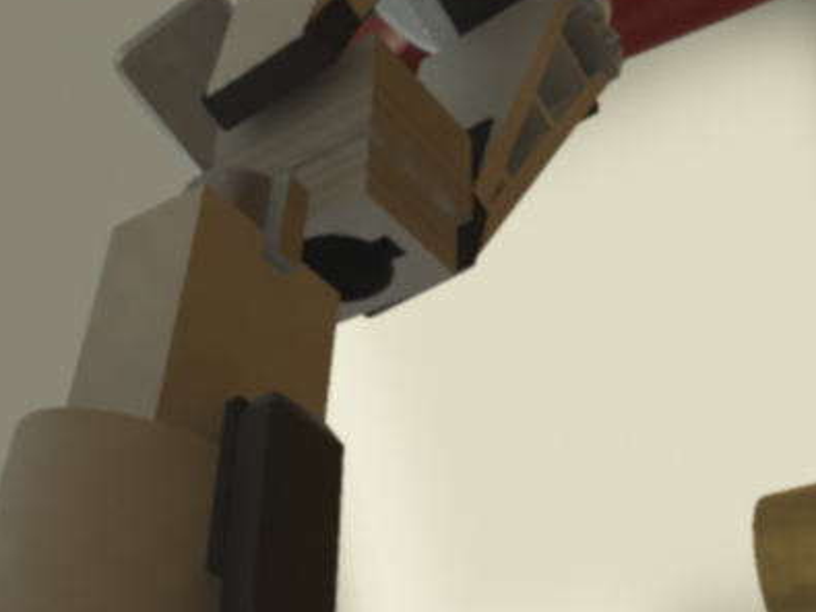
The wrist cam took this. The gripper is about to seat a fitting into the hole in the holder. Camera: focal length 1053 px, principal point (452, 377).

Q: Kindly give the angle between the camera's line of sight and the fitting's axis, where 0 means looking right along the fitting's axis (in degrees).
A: 50
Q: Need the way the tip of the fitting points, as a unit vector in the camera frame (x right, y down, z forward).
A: [0.04, -0.85, 0.53]
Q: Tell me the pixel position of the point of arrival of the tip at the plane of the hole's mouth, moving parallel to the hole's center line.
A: (243, 189)
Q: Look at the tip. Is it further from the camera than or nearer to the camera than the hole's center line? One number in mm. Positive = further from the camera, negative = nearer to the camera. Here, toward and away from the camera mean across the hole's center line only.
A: -12.4
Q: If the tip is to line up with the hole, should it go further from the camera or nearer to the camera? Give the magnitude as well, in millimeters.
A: 12.4 mm further
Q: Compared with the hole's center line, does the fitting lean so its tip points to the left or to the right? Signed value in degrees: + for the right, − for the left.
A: +3
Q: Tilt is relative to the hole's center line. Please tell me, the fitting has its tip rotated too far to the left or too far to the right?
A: Too far to the right.
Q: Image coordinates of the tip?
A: (241, 205)
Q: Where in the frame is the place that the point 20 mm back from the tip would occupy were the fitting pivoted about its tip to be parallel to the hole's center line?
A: (221, 364)
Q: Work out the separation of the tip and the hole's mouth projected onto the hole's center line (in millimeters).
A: 2.2
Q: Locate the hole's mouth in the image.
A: (338, 270)
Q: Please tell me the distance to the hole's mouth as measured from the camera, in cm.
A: 12.7 cm
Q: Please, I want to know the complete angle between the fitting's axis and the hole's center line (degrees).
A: 3
